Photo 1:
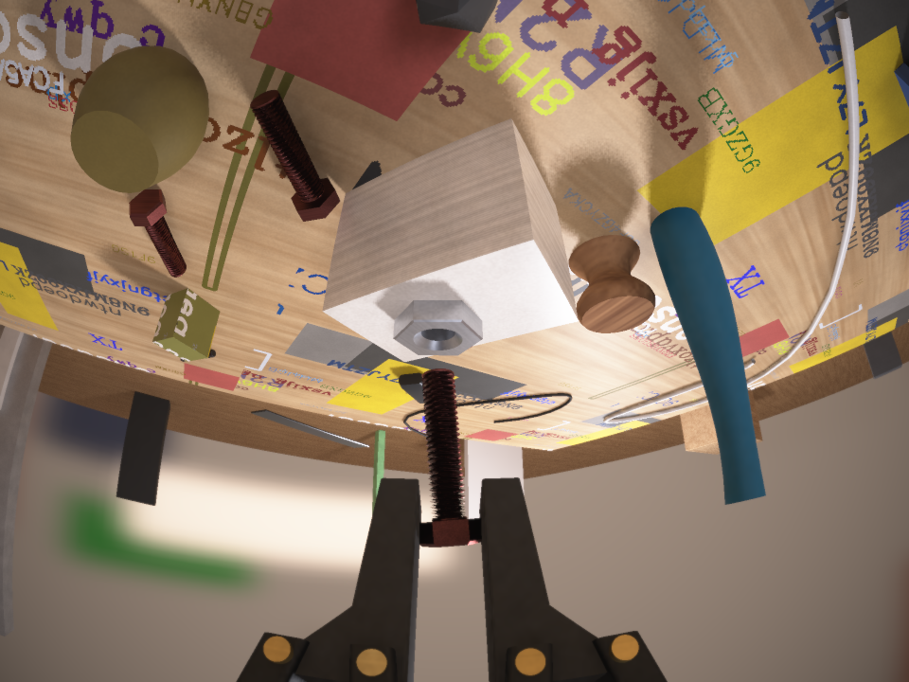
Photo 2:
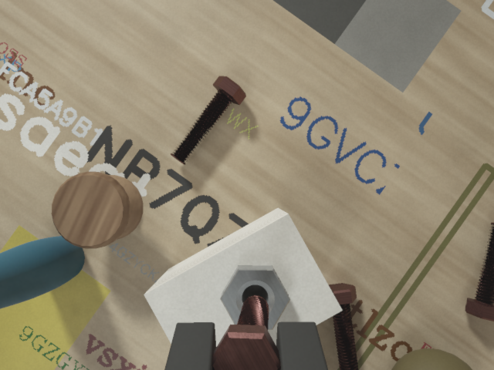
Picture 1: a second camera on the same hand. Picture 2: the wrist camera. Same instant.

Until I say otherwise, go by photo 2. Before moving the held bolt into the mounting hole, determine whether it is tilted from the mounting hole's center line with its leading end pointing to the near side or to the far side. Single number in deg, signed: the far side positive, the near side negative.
2
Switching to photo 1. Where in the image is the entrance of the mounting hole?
(437, 340)
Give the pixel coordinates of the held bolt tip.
(437, 373)
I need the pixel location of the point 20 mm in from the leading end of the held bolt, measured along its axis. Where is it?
(444, 457)
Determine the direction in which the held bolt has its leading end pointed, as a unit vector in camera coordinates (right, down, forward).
[-0.08, -0.90, 0.42]
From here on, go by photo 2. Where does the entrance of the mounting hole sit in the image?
(255, 299)
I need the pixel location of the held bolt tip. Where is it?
(255, 308)
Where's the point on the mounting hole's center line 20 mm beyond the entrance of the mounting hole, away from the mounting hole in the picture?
(257, 320)
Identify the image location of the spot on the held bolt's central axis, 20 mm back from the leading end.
(251, 331)
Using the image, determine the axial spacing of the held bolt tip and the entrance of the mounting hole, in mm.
9.0
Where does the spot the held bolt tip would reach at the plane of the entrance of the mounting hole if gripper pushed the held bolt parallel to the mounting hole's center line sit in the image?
(255, 299)
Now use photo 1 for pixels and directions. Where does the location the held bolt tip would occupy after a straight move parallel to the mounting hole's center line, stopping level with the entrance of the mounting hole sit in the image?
(438, 339)
